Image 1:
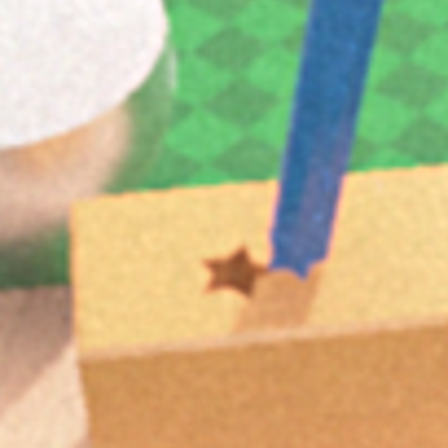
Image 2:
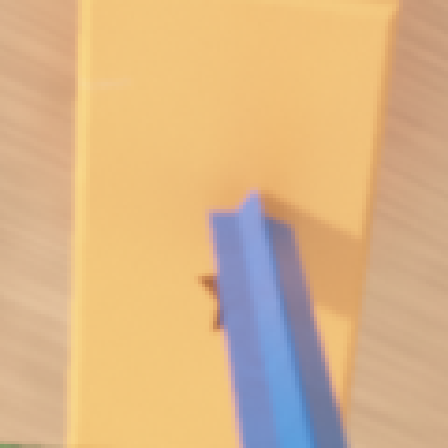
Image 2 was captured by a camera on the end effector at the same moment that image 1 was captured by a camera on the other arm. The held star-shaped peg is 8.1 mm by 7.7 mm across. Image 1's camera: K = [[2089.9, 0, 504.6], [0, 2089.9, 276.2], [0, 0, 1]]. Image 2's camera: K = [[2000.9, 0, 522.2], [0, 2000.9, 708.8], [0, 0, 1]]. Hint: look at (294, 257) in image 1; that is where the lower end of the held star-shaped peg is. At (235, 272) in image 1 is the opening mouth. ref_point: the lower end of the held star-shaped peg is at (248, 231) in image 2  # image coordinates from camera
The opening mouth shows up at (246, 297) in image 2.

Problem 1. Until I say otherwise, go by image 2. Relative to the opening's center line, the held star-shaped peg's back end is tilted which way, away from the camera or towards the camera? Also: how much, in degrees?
Towards, 9 degrees

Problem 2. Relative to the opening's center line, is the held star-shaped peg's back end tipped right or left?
Right

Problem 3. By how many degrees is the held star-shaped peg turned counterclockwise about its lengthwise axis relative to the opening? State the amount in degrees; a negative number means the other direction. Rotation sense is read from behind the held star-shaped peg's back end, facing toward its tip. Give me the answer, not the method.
-5

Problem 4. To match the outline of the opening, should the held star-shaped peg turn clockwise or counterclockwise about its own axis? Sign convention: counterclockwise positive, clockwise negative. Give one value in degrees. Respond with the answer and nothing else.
+5

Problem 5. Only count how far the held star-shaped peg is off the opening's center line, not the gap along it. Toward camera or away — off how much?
7.6 mm toward the camera.

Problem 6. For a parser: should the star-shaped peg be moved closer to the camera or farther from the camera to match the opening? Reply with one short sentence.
It should be moved farther from the camera.
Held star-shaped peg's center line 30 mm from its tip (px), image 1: (329, 82)
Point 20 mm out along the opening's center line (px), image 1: (225, 153)
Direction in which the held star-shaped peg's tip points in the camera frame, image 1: [-0.20, 0.67, 0.71]
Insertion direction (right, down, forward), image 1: [-0.04, 0.71, 0.71]
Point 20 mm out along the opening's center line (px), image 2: (242, 400)
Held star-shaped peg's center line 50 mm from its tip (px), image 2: (285, 429)
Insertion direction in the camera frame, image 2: [-0.09, -0.63, 0.77]
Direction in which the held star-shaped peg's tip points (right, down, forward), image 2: [-0.17, -0.50, 0.85]
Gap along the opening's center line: 1.3 mm
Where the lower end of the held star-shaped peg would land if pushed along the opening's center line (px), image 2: (248, 226)
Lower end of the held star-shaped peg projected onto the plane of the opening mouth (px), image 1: (294, 264)
